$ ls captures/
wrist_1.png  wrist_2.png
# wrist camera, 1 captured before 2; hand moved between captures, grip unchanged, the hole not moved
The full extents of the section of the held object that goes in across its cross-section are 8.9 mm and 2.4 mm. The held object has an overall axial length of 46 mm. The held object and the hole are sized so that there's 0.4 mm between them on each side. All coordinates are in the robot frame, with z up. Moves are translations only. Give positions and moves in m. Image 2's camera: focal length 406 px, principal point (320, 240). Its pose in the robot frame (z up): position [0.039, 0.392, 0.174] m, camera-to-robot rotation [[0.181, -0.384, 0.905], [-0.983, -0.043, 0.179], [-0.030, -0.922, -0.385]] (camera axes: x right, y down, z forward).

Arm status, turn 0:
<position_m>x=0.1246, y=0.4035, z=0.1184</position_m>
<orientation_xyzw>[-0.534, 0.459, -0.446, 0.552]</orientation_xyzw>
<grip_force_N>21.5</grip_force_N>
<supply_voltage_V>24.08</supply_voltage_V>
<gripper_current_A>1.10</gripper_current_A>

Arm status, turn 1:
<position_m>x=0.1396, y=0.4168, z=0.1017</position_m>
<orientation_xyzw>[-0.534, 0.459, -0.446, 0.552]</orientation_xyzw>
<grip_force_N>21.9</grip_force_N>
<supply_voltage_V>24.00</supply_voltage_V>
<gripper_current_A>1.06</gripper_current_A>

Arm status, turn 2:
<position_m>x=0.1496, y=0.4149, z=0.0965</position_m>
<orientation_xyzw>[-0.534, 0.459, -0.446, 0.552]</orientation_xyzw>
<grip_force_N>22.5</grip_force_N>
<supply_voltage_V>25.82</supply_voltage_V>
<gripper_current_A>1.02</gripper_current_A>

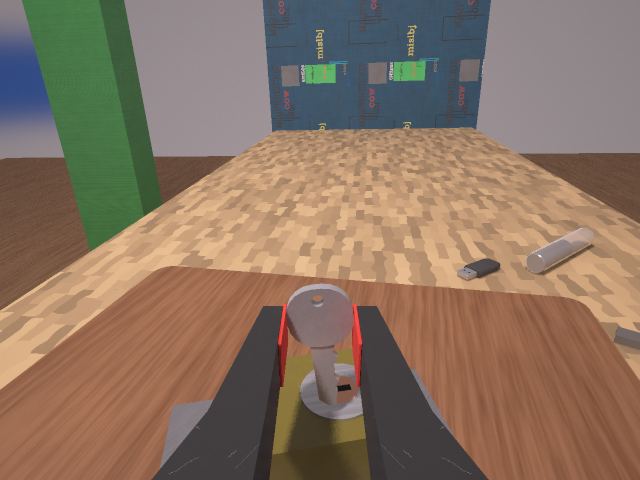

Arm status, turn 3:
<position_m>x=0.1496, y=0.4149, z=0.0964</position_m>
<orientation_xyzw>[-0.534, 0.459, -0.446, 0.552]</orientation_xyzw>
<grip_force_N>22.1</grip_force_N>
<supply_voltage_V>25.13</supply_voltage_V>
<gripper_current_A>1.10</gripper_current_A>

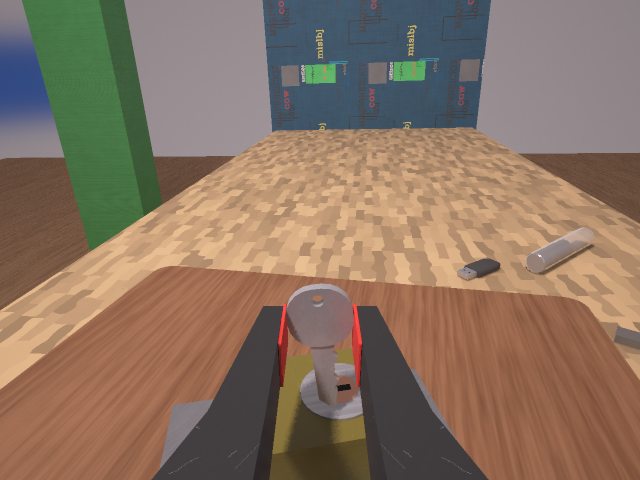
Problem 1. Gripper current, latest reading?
1.10 A
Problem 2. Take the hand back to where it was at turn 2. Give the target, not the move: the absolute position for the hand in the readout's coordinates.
x=0.1496, y=0.4149, z=0.0965
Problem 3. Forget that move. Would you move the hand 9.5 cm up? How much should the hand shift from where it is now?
x=0.0000, y=0.0000, z=0.0950
